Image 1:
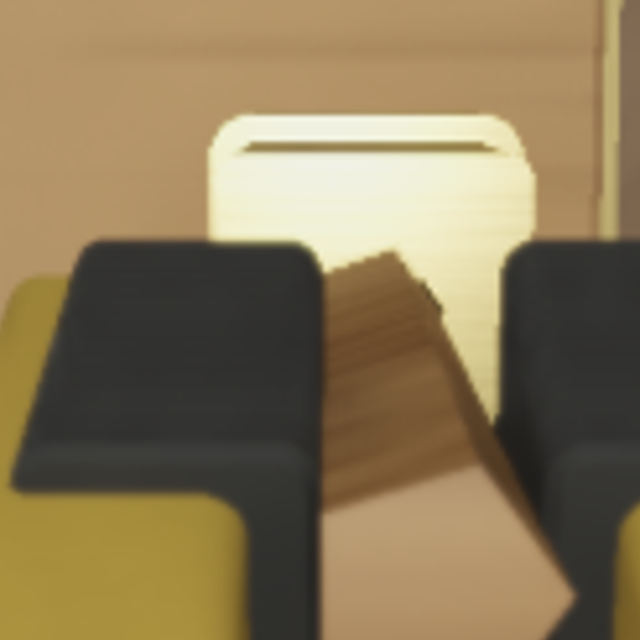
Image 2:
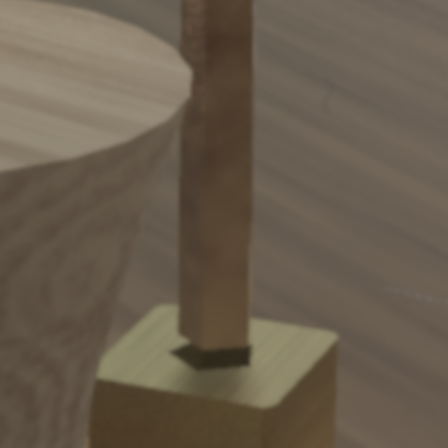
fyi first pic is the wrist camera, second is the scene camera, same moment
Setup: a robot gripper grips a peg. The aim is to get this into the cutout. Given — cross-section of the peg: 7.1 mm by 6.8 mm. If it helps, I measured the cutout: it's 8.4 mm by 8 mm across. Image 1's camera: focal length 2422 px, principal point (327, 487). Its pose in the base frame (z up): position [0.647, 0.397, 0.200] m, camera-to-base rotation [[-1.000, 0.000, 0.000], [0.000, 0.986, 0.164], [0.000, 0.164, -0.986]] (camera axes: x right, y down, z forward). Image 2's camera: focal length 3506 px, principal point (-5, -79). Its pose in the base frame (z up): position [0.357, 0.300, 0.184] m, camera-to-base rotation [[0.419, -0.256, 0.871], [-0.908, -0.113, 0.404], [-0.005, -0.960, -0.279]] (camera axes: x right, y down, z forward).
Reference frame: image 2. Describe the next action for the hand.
It's lined up and straight, so guide it straight in.
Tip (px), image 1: (375, 307)
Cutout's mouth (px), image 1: (374, 310)
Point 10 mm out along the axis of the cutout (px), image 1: (377, 326)
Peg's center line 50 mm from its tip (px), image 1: (399, 424)
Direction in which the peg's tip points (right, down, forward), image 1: [0.00, -0.17, 0.99]
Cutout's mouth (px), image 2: (213, 354)
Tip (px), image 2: (217, 335)
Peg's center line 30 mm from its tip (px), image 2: (221, 33)
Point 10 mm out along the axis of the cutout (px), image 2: (215, 255)
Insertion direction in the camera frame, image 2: [0.00, 0.96, 0.28]
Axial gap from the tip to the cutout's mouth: 2 mm
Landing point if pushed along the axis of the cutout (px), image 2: (217, 354)
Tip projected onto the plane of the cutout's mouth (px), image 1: (374, 304)
